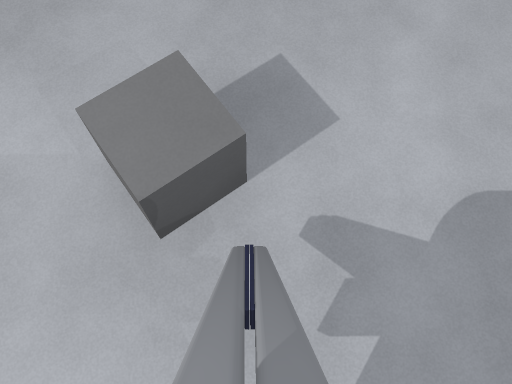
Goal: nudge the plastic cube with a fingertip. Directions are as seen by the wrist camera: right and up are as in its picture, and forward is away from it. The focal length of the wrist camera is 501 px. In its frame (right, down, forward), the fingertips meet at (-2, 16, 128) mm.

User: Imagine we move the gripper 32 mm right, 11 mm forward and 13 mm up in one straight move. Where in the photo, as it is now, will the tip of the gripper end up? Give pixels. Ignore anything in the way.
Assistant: (364, 200)

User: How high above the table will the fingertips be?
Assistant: 17 mm

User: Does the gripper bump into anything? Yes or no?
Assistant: No

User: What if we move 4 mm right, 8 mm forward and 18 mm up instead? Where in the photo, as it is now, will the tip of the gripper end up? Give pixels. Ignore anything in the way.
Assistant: (263, 183)
